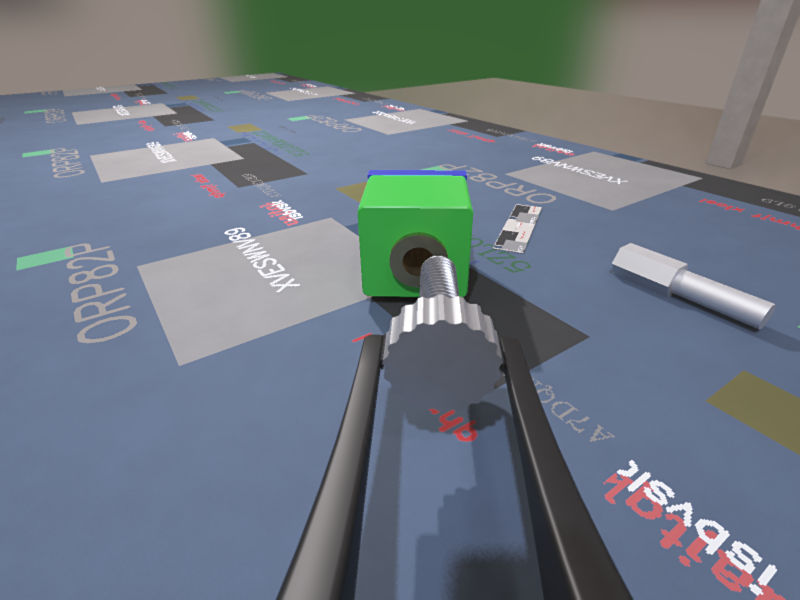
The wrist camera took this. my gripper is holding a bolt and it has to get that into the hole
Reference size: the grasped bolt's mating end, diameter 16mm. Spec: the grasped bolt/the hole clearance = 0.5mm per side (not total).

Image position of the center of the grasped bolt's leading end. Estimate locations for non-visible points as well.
[438, 270]
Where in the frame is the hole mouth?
[418, 262]
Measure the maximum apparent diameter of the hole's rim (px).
32 px
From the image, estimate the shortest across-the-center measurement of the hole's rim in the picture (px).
29 px
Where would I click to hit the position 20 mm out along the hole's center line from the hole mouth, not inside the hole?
[417, 281]
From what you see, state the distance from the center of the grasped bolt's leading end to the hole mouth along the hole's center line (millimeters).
34 mm
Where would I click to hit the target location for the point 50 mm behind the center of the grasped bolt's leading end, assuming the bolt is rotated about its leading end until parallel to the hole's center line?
[440, 339]
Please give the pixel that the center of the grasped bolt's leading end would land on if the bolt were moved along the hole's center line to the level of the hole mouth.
[436, 238]
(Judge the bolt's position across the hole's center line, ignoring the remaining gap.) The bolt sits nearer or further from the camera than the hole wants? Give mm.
Nearer, 14 mm.
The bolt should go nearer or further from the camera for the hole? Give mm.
Further, 14 mm.
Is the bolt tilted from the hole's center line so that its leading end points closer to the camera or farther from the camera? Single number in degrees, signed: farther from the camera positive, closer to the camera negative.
0
